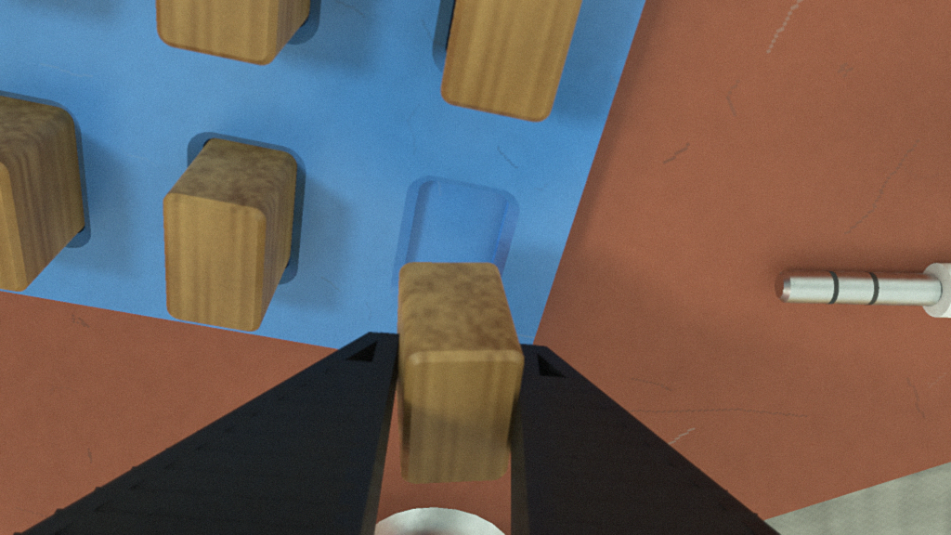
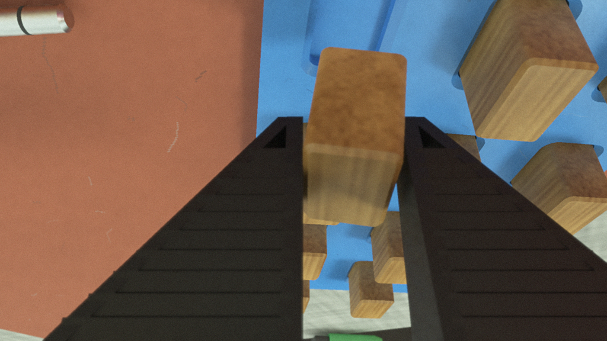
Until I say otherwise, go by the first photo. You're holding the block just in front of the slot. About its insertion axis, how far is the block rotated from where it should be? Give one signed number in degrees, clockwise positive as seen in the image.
-7°
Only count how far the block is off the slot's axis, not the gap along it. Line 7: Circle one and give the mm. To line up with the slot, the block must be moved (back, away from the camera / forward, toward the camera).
Forward, toward the camera, 1 mm
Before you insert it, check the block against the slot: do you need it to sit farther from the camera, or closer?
Closer
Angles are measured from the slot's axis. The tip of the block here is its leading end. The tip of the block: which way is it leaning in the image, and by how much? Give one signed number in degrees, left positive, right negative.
9°
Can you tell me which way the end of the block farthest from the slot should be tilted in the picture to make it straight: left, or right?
Left
